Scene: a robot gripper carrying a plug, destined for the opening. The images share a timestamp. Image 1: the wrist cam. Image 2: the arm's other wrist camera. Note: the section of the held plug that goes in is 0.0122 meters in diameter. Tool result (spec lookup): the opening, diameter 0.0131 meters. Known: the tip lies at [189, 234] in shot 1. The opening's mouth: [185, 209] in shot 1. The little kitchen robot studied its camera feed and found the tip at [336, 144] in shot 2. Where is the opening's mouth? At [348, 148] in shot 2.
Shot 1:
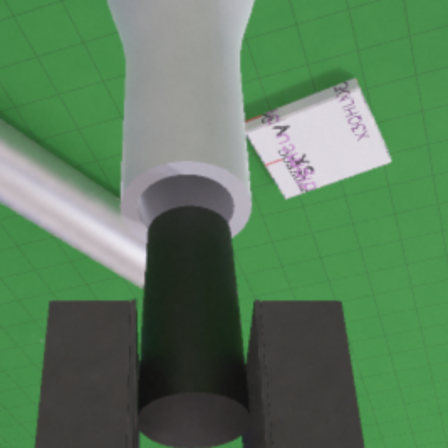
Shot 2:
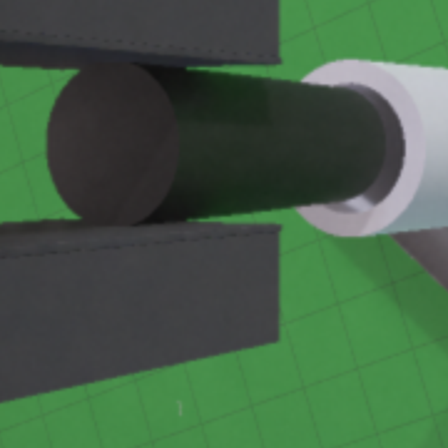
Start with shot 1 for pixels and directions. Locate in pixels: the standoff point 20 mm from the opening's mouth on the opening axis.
[188, 330]
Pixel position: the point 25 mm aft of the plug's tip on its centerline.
[193, 397]
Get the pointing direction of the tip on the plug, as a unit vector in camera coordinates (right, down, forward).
[0.00, -0.78, 0.62]
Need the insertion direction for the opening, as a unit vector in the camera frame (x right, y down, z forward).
[0.00, -0.78, 0.62]
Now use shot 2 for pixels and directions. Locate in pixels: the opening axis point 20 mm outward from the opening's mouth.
[208, 149]
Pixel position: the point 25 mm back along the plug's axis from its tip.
[143, 144]
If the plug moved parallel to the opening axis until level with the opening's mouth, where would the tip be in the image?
[358, 144]
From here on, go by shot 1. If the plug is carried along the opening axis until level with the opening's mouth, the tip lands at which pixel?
[188, 214]
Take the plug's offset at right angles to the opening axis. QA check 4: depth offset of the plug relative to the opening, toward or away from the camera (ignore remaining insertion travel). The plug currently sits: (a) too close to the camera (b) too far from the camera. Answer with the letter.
b
